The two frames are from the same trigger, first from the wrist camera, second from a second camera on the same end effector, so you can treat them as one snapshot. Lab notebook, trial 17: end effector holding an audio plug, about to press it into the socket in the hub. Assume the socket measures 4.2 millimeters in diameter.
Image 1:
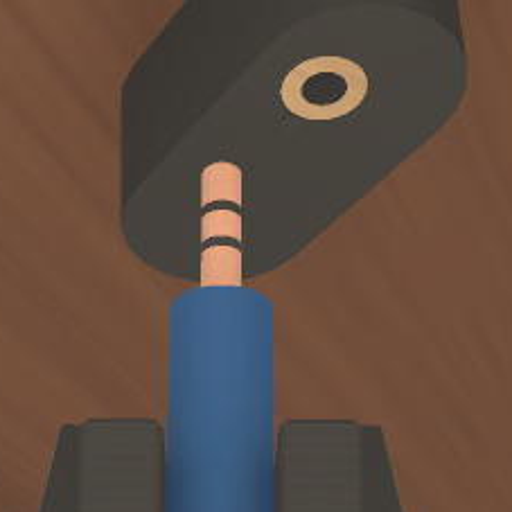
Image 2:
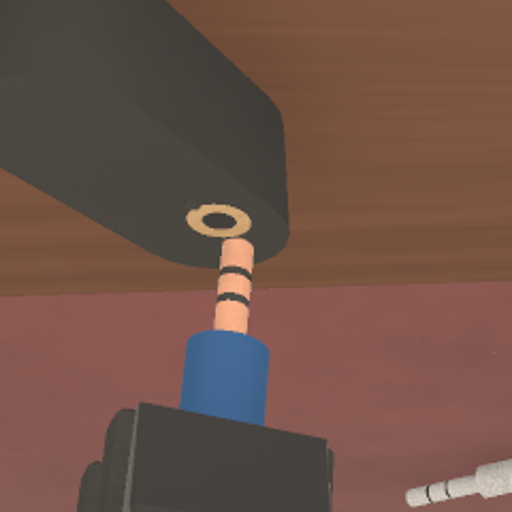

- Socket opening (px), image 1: x=324, y=88
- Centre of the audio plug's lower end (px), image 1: x=221, y=169
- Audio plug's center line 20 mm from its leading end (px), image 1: x=220, y=374
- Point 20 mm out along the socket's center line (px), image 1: x=340, y=267
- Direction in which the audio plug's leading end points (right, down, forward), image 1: [0.01, -0.95, 0.32]
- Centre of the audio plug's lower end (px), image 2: x=238, y=243
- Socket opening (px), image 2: x=219, y=221
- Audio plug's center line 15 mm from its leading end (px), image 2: x=227, y=357
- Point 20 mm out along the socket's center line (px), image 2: x=223, y=366
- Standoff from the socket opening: 8 mm
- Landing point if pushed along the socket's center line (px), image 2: x=236, y=180
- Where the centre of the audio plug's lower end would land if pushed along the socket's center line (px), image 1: x=218, y=97
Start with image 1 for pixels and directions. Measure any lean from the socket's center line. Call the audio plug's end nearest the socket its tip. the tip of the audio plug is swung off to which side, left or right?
right
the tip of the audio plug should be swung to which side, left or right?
left
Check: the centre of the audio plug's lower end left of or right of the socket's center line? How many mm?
10 mm left
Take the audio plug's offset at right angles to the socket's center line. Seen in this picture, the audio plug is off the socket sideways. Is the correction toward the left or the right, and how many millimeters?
Toward the right, 10 mm
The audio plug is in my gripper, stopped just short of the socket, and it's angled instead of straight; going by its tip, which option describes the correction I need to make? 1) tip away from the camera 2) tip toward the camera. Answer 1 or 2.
1
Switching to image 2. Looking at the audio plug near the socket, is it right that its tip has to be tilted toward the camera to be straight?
Yes
